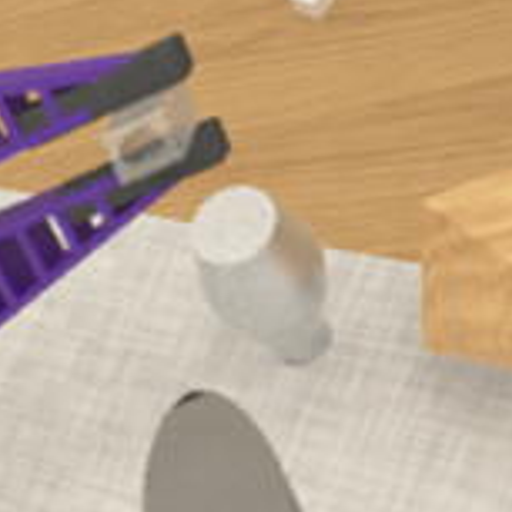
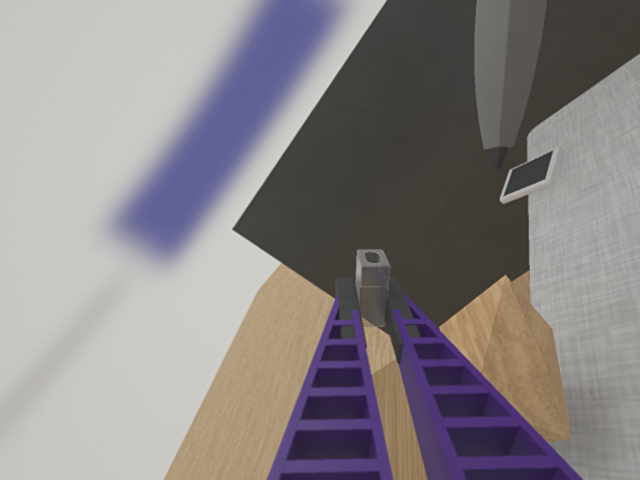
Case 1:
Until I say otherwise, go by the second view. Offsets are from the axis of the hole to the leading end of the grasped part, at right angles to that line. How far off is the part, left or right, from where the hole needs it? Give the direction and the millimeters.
32.8 mm right

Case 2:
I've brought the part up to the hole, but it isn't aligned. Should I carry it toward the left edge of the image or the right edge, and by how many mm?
The left edge, 32.8 mm

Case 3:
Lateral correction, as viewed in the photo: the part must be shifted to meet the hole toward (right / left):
Left

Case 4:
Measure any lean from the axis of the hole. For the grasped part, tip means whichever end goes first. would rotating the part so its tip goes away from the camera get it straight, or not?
yes

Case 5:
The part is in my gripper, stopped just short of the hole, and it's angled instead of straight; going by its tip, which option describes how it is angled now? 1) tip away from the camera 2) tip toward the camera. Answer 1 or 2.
2

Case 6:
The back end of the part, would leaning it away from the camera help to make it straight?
No

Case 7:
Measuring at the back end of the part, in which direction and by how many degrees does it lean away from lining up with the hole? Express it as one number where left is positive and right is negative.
+4.8°

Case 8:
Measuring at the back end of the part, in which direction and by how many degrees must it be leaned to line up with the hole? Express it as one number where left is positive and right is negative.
-4.8°
